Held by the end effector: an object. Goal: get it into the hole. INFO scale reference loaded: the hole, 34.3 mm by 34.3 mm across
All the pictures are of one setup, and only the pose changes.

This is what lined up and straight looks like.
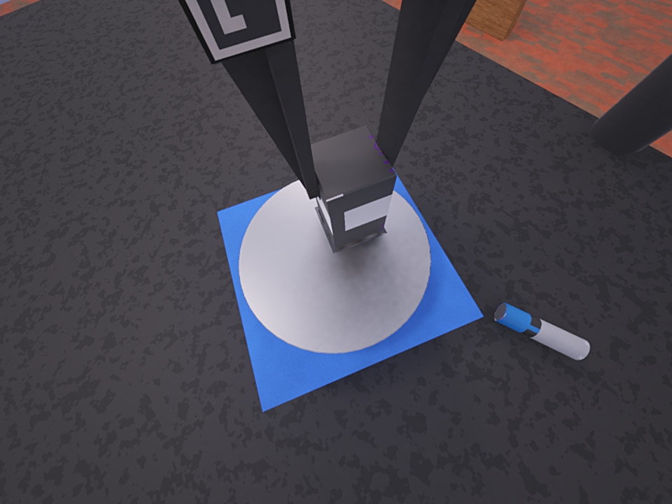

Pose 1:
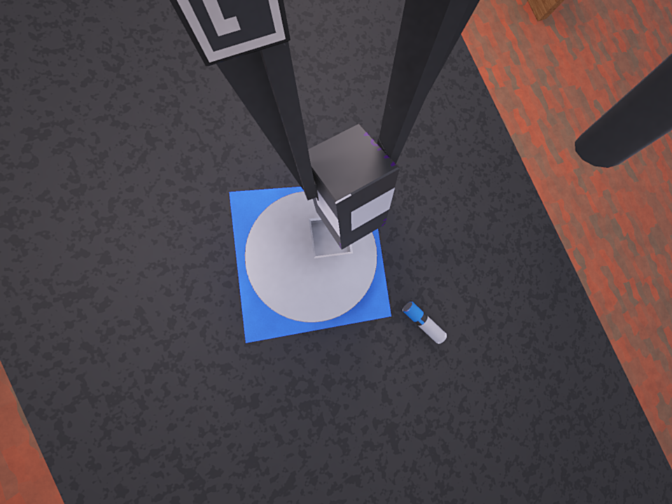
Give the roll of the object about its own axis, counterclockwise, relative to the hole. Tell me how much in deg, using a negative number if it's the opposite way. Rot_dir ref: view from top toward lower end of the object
22
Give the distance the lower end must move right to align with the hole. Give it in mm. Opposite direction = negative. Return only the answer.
-2.4
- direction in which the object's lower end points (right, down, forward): [0.06, 0.37, 0.93]

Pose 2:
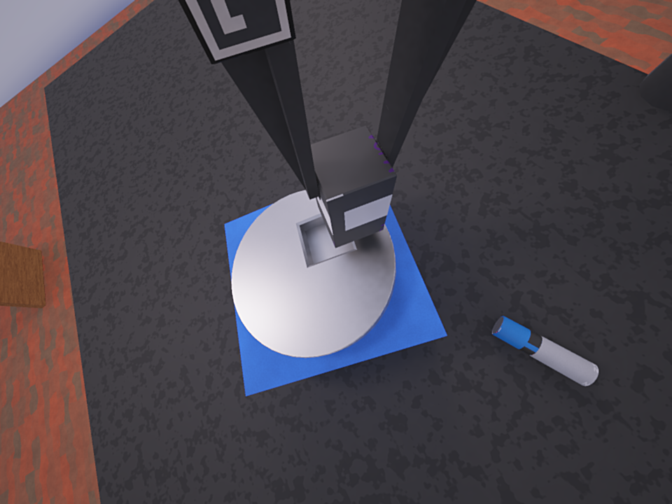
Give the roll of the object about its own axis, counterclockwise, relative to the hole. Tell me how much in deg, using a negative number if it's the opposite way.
5
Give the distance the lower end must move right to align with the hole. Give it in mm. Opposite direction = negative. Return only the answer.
-21.2
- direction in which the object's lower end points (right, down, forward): [0.06, 0.37, 0.93]

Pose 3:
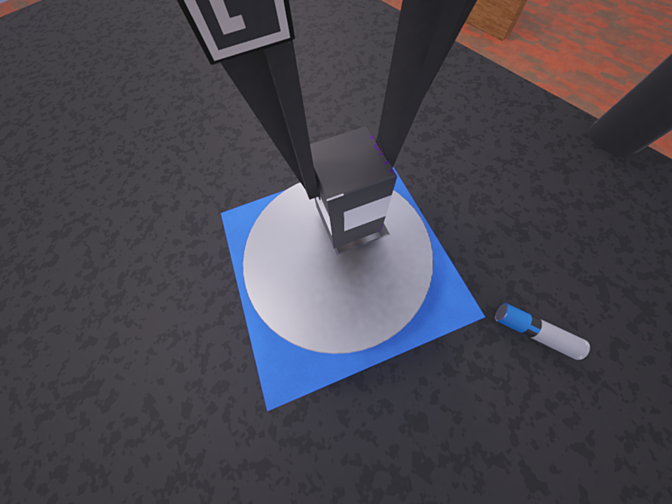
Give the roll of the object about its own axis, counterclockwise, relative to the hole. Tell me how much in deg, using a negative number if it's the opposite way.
0
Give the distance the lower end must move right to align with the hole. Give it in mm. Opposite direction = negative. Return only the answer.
3.1
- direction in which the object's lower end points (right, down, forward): [0.04, 0.37, 0.93]

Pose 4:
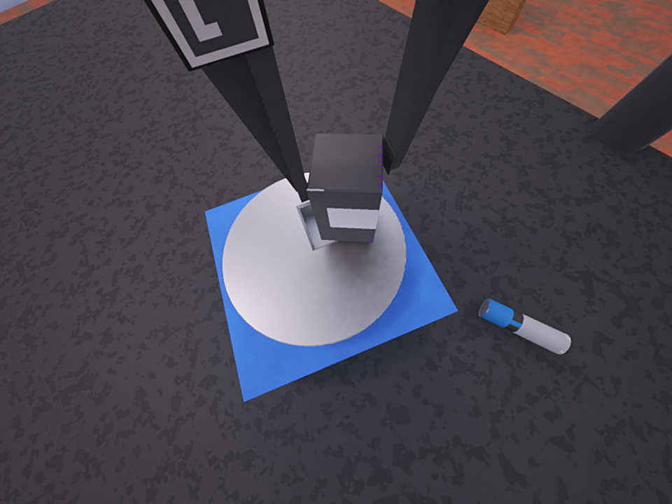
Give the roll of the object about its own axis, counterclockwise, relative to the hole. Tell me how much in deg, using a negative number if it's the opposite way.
-26
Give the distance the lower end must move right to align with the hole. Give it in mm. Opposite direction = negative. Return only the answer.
-13.1
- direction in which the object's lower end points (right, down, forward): [0.06, 0.37, 0.93]

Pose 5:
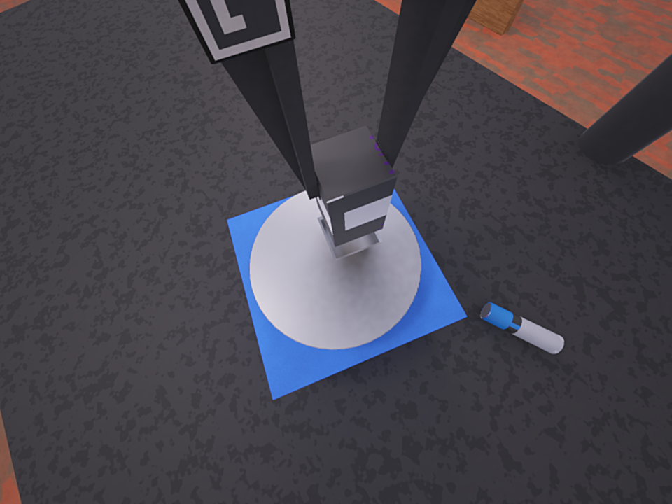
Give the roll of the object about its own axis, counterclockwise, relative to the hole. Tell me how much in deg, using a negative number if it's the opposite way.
0
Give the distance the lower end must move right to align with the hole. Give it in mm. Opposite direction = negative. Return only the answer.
-0.2
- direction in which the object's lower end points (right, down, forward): [0.06, 0.34, 0.94]
